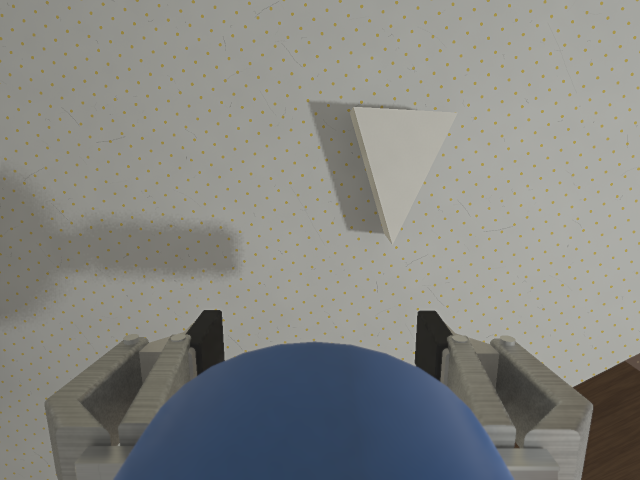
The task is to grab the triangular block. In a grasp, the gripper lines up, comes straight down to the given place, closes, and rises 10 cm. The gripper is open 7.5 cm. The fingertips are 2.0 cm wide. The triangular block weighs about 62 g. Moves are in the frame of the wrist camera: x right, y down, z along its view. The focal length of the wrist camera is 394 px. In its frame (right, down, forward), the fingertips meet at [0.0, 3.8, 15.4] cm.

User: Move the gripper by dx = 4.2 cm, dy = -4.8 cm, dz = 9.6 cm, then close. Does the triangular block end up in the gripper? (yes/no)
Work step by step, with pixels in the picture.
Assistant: Open fingertips: [326, 223] and [444, 223]
Their height above the table: 0.9 cm
Way in: clear.
The fingers overlap it by 2.3 cm from their tips.
Width at the pads: 1.3 cm
Once gripped, the pads press on it about 20° from head-on.
Weight: about 62 g
Center of mass: [395, 156], 4.1 cm horizontally from the middle of where it's gripped
The pads can hold that.
Answer: yes

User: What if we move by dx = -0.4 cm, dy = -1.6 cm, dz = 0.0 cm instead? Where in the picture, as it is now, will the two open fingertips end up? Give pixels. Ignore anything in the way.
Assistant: [214, 296] and [406, 297]

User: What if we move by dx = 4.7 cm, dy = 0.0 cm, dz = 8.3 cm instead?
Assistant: [335, 302] and [459, 303]
